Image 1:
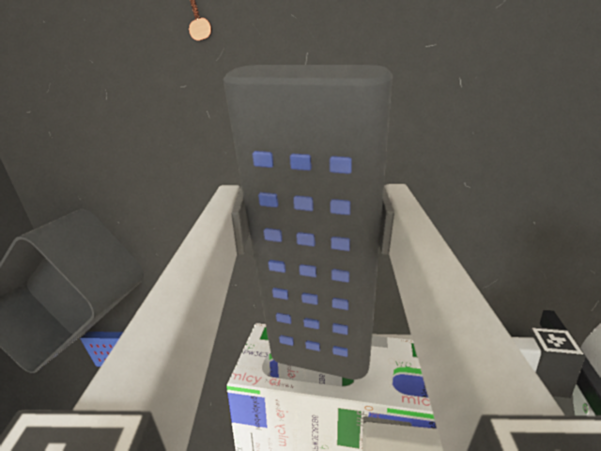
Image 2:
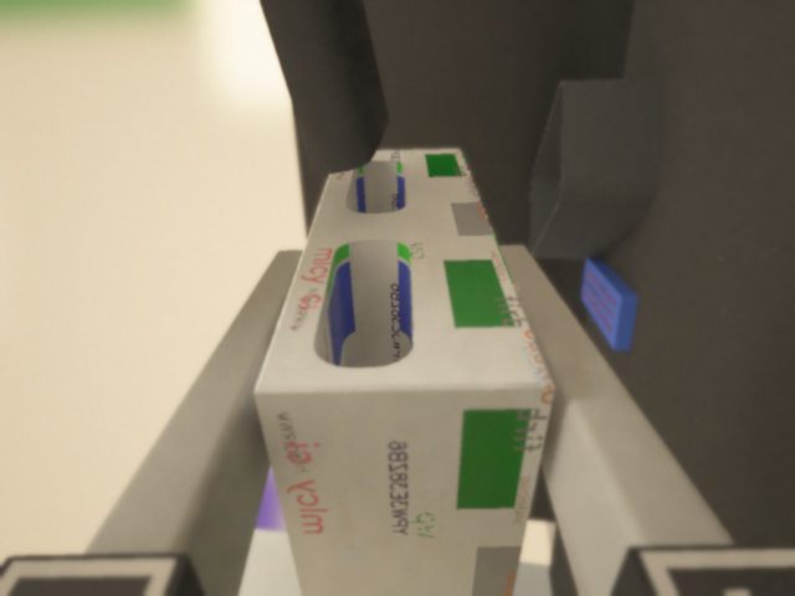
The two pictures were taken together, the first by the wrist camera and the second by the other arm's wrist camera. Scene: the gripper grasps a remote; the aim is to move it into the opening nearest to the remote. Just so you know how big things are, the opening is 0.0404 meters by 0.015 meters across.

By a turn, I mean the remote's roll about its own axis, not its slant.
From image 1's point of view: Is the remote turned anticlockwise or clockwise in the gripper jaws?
clockwise
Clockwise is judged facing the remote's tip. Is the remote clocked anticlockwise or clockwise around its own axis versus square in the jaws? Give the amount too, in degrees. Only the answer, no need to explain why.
anticlockwise, 14.9°
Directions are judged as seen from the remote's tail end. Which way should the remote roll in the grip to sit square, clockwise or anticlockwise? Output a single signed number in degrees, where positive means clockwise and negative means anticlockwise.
-14.9
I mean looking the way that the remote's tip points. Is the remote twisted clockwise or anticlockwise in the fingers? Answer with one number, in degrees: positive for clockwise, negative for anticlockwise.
14.9
